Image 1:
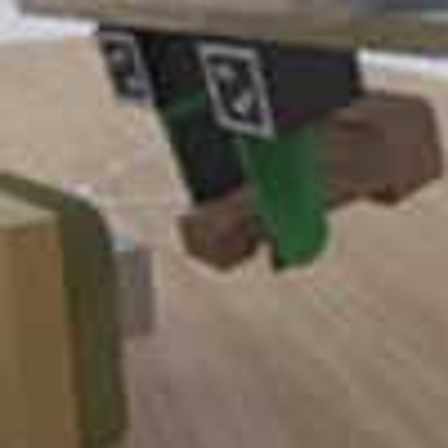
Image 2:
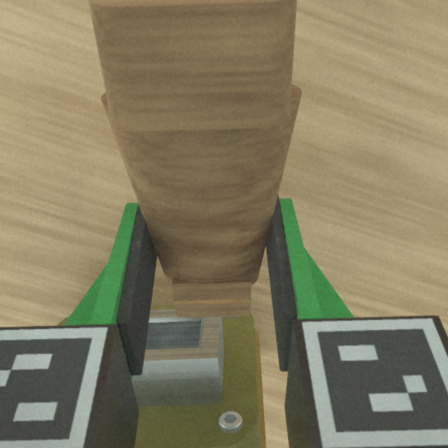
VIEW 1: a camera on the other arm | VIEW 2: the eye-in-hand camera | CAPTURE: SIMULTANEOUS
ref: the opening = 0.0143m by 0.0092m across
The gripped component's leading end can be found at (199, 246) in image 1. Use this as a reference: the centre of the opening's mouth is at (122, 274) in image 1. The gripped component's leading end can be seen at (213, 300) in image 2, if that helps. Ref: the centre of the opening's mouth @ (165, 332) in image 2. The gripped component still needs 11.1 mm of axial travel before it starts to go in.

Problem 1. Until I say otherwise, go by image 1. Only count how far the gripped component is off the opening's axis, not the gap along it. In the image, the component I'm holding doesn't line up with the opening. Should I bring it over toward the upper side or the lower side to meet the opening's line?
lower
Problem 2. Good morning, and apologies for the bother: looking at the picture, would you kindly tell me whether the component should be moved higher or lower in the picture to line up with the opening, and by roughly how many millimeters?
Lower, by 1.3 mm
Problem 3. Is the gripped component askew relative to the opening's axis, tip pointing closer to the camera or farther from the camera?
Farther
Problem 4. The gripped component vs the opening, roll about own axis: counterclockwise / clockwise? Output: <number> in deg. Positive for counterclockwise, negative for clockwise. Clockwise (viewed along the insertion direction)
1
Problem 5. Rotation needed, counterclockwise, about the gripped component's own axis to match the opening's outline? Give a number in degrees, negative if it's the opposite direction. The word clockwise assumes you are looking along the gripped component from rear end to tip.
-1
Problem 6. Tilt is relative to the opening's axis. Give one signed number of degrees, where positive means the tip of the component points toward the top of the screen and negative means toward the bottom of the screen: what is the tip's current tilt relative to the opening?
-13
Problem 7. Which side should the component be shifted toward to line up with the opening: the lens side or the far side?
the far side
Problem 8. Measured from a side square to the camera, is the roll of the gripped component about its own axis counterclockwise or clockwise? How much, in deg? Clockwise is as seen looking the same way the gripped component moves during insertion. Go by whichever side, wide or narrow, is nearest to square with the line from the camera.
Unclear from this view: somewhere between 5° counterclockwise and 36° counterclockwise. I'd look again from closer, or from another side.
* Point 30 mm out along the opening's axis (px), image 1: (241, 241)
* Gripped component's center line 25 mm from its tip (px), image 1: (297, 191)
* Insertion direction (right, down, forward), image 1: [-0.84, 0.18, -0.51]
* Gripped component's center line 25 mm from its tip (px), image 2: (207, 190)
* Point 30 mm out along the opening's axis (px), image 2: (145, 197)
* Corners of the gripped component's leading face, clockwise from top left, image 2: (180, 286), (246, 284), (248, 315), (178, 317)
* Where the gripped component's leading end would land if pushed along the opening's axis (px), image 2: (218, 348)
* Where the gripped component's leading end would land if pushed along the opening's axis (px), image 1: (151, 259)
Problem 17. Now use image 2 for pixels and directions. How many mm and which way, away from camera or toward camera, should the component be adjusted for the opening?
7.5 mm away from the camera.
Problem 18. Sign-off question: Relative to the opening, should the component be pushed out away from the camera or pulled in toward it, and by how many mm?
Out away from the camera, 7.5 mm
